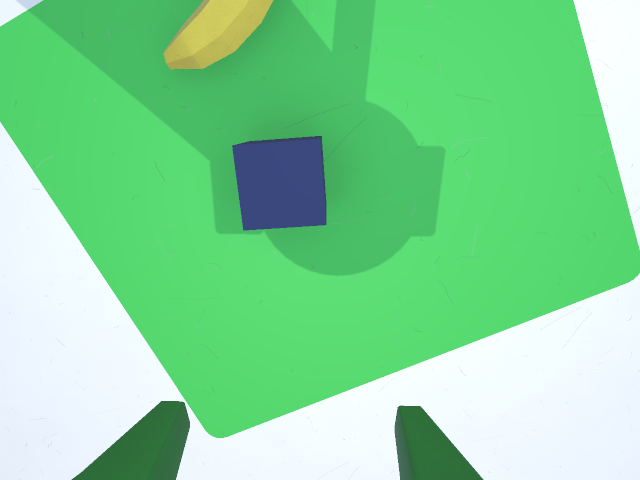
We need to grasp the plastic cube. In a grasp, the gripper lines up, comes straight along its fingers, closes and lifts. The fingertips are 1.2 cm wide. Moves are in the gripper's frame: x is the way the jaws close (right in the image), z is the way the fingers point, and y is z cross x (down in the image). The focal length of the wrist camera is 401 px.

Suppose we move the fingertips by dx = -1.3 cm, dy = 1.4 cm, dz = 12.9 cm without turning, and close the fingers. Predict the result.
The fingers miss it, and close on air.

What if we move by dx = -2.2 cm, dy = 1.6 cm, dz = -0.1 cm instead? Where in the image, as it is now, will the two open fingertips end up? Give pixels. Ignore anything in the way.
(125, 447) and (320, 452)

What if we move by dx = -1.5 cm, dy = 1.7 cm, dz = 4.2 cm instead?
(188, 345) and (338, 348)

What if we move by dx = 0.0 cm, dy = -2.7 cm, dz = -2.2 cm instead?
(134, 423) and (423, 429)
